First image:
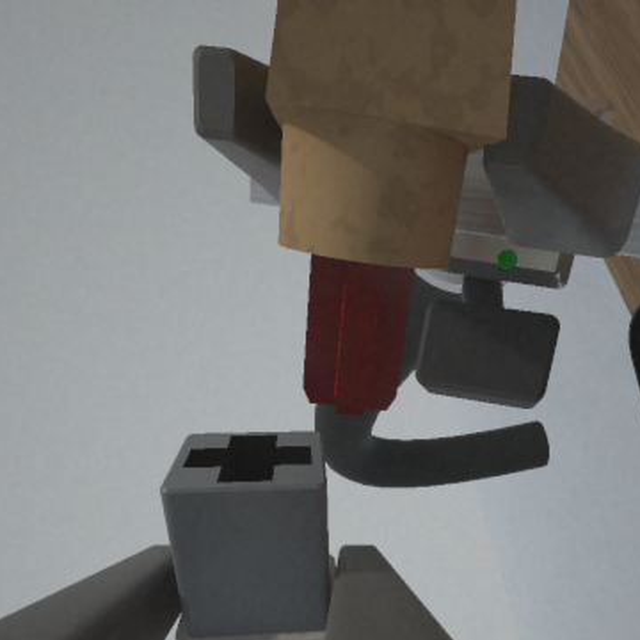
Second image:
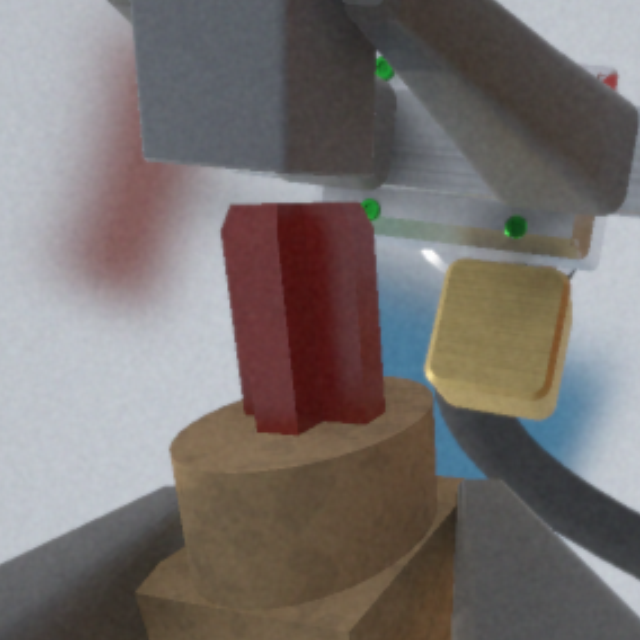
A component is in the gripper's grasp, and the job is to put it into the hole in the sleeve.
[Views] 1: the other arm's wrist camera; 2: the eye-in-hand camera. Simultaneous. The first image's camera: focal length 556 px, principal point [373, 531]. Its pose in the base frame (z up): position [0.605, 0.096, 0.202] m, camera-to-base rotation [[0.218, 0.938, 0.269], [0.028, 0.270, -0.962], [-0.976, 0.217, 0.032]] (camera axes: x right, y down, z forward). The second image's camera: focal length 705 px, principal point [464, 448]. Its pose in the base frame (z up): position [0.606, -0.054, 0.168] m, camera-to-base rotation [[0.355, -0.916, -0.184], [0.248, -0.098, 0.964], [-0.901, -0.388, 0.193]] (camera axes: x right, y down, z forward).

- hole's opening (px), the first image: [249, 456]
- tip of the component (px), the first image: [347, 403]
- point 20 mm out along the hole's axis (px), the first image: [233, 289]
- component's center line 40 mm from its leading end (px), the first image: [381, 75]
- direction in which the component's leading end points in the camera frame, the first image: [-0.12, 0.87, 0.48]
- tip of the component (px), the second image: [294, 202]
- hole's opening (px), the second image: [265, 170]
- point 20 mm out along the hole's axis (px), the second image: [269, 337]
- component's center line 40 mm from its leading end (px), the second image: [330, 578]
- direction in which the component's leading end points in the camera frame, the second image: [-0.02, -0.94, -0.33]
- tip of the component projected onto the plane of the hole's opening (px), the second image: [294, 176]
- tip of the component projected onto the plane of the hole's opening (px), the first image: [347, 418]
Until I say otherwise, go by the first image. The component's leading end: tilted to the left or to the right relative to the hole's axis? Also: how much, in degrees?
left, 6 degrees
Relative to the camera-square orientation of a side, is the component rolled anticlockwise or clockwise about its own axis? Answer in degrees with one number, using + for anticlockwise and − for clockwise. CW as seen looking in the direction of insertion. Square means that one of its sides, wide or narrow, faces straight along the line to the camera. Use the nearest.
4
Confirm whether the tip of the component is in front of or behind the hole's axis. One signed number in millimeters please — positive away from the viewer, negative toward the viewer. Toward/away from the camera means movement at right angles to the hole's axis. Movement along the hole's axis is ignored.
14.7
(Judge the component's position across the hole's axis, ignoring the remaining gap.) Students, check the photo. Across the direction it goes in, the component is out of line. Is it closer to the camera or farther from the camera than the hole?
Farther
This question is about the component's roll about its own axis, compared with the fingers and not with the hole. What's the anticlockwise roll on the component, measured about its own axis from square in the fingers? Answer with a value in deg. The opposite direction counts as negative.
19
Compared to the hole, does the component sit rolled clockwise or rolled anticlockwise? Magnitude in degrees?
clockwise, 2 degrees
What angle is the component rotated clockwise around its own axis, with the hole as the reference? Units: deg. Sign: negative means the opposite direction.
2
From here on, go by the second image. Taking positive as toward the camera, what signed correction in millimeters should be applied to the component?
-20.1 mm
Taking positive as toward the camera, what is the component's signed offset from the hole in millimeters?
+20.1 mm
